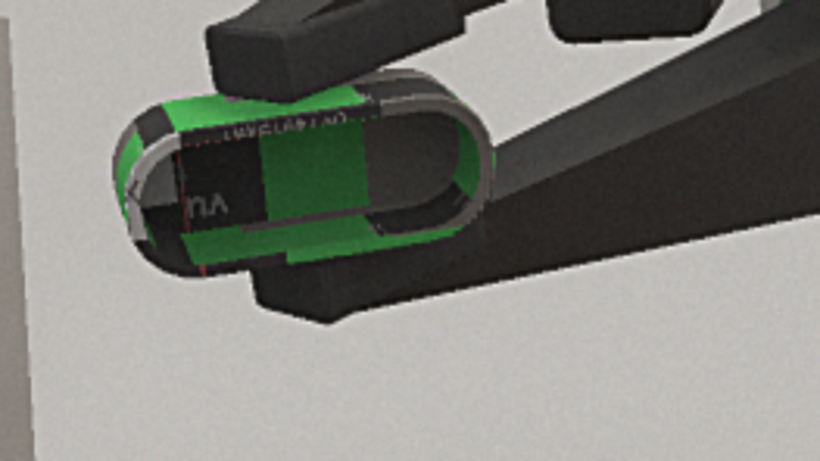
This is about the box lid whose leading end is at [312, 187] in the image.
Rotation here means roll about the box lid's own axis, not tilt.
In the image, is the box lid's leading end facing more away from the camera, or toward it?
toward
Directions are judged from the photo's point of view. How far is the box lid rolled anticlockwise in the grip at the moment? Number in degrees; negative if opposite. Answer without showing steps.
-4
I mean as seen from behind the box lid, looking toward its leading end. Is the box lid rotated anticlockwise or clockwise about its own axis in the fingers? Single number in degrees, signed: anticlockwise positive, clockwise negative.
4
